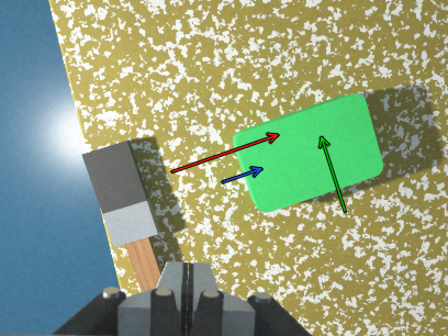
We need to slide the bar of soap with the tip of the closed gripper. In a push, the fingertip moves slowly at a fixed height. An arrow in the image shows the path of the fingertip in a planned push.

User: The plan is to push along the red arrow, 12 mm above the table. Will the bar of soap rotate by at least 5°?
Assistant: Yes.
